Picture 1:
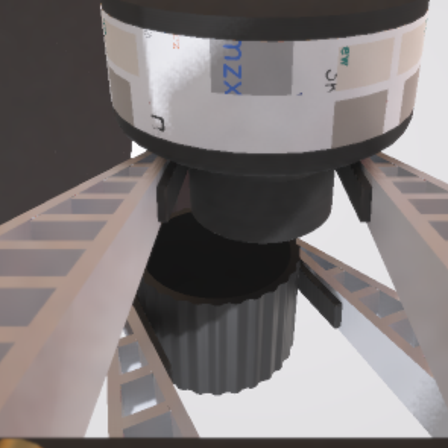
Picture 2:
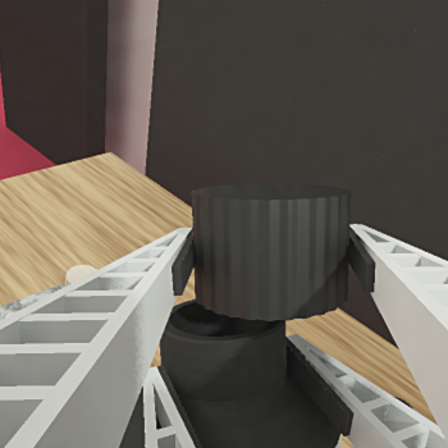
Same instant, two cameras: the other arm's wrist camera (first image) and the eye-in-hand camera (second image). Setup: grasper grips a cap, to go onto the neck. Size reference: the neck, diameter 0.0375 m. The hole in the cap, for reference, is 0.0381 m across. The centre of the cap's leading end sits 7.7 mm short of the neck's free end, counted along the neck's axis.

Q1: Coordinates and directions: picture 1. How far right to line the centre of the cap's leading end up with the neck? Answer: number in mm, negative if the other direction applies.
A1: 11.5

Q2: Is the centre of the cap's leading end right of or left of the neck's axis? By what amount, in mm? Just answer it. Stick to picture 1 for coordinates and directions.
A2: Left, 11.5 mm

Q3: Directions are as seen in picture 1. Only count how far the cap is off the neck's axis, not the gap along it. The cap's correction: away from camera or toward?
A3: Away from the camera.

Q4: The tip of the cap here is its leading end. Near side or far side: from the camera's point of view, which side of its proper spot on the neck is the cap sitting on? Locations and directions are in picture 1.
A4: Near side

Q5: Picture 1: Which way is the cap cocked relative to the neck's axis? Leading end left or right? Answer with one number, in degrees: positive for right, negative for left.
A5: 1

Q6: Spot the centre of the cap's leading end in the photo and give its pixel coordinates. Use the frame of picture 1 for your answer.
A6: [217, 248]

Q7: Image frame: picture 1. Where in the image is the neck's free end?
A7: [261, 203]

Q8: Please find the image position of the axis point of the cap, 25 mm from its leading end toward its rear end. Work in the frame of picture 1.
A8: [217, 321]

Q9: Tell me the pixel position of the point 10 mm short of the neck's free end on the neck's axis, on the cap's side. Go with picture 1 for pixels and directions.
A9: [260, 234]

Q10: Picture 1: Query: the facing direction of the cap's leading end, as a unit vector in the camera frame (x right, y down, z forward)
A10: [0.03, -0.88, -0.48]

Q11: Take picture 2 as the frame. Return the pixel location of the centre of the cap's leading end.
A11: [271, 293]

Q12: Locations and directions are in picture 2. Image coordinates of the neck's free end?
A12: [222, 315]

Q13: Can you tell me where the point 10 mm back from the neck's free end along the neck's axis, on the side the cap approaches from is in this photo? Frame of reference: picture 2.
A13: [221, 282]

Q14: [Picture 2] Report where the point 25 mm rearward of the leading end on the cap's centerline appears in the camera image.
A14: [271, 206]

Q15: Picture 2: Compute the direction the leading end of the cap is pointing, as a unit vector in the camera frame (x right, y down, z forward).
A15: [0.01, 0.98, 0.21]

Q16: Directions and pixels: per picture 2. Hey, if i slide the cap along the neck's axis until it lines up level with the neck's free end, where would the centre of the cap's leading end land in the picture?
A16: [271, 318]

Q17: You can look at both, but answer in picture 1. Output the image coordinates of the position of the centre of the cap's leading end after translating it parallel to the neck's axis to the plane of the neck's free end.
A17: [216, 223]

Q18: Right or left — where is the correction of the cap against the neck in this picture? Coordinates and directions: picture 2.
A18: Left
